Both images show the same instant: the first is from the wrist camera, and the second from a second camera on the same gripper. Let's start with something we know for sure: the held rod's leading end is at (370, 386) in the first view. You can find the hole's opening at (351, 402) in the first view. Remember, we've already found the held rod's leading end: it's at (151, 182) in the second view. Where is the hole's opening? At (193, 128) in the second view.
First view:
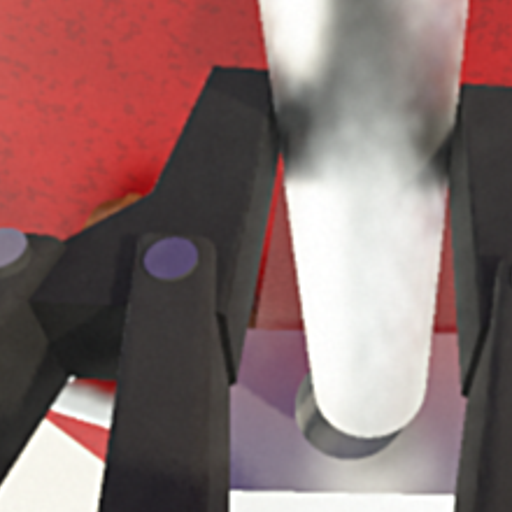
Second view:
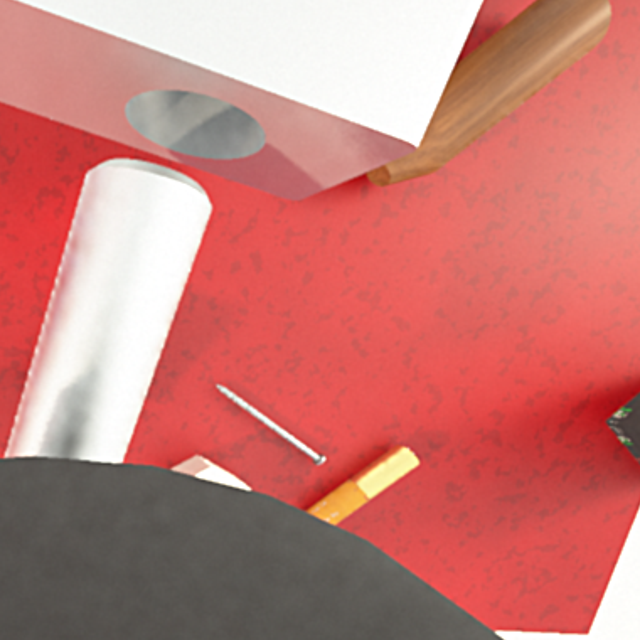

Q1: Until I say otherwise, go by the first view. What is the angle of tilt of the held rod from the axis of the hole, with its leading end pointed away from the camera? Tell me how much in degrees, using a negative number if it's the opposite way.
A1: 0

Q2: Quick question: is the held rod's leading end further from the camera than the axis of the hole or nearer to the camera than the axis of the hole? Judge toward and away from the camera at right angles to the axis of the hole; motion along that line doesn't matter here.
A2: Nearer
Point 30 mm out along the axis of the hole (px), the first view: (347, 332)
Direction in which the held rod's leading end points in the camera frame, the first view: [-0.02, 0.69, 0.72]
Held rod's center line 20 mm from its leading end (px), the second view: (115, 296)
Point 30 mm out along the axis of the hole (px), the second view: (135, 300)
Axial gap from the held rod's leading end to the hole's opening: 10.4 mm
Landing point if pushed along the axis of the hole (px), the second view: (172, 117)
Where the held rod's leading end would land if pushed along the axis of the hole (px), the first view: (370, 408)
